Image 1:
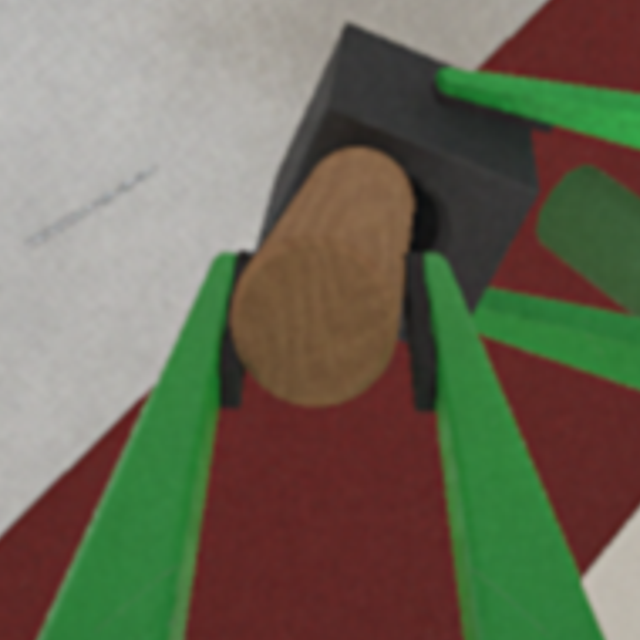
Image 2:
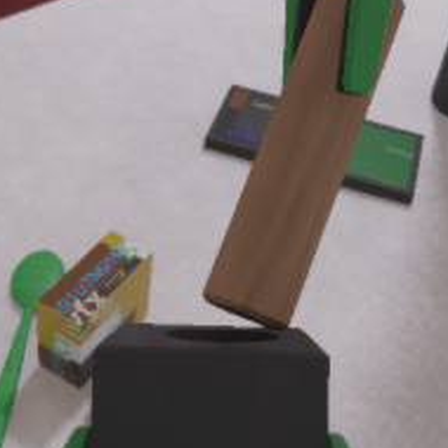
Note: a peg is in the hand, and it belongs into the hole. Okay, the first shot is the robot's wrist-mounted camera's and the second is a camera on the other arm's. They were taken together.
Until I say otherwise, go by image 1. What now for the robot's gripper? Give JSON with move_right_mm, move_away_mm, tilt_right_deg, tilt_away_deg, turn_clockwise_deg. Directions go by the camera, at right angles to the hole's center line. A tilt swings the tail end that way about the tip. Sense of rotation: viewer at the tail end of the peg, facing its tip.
{"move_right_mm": 4.2, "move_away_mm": 5.2, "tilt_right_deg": 2, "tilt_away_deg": 21, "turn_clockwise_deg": 0}
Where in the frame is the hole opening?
[386, 228]
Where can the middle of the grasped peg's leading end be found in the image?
[358, 201]
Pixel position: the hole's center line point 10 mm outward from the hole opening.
[382, 269]
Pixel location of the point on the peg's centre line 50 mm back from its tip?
[323, 293]
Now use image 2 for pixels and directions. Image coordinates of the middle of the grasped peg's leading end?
[243, 315]
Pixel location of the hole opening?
[219, 334]
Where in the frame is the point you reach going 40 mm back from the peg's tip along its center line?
[327, 93]
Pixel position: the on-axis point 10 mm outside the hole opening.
[221, 268]
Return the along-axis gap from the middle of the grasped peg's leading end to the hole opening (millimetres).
2.5 mm
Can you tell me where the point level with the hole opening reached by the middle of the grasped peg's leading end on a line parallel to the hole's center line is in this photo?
[242, 331]
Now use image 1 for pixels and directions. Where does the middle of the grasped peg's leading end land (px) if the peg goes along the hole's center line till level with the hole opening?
[360, 191]
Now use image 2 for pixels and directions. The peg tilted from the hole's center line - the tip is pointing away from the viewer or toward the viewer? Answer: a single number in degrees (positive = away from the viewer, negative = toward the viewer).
-9
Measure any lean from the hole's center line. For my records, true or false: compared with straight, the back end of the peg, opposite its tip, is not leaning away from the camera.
False
